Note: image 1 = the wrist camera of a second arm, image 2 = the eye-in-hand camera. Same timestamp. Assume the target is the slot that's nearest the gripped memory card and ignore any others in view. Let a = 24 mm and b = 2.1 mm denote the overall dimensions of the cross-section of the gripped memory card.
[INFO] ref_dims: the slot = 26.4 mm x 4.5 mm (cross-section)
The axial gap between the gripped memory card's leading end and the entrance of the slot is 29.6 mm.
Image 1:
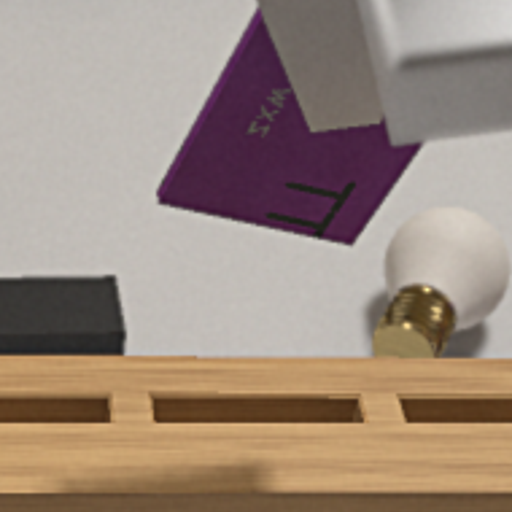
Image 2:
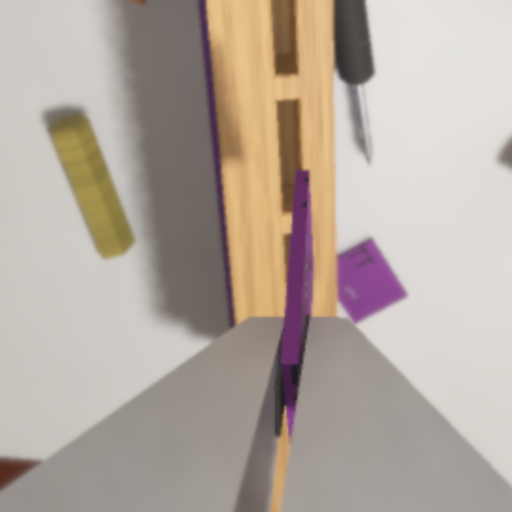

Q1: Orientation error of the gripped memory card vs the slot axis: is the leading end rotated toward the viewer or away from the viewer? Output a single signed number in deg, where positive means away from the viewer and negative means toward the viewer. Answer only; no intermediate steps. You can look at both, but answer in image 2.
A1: -14
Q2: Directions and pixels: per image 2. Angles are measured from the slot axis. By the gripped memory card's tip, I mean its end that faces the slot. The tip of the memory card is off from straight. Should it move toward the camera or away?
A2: away
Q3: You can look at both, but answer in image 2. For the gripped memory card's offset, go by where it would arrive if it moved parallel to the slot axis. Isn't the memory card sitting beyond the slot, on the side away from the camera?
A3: No
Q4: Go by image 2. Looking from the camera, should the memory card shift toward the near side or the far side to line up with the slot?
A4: Far side
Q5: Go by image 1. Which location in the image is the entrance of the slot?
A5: (258, 407)
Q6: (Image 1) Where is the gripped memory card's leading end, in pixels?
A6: (255, 220)
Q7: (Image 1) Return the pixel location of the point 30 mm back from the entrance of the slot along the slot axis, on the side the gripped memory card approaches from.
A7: (292, 217)
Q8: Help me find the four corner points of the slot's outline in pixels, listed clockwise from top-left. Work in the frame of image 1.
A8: (151, 394), (358, 395), (365, 420), (154, 420)
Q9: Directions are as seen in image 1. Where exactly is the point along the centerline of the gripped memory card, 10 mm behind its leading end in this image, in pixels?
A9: (292, 160)
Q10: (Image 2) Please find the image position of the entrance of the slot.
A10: (290, 159)
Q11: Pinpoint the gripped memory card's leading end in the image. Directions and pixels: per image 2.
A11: (305, 221)
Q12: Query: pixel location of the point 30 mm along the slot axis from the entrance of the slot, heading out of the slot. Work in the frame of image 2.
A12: (307, 244)
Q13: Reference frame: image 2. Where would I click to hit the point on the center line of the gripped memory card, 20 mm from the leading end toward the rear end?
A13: (299, 329)
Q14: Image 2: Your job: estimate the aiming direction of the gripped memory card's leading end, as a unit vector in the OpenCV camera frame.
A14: [0.02, -0.63, 0.78]
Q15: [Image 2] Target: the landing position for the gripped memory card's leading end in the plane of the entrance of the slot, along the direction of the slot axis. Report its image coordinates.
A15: (288, 140)
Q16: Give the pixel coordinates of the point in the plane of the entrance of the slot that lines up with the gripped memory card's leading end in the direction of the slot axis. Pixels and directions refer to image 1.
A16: (224, 408)
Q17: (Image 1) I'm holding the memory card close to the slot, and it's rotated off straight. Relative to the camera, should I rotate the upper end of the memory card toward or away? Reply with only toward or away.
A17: away
